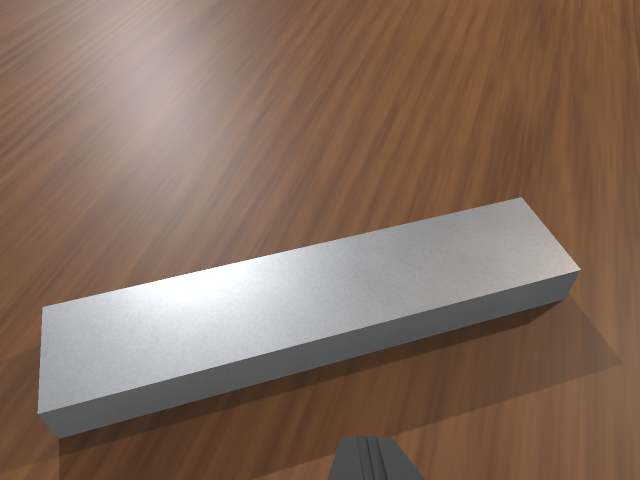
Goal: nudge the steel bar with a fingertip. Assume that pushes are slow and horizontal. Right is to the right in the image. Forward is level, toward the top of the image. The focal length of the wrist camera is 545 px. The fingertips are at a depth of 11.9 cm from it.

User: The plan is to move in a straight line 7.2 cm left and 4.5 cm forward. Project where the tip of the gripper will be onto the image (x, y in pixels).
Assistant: (96, 288)

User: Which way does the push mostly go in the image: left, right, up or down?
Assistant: left

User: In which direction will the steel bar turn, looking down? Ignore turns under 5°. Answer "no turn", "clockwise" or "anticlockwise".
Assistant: clockwise
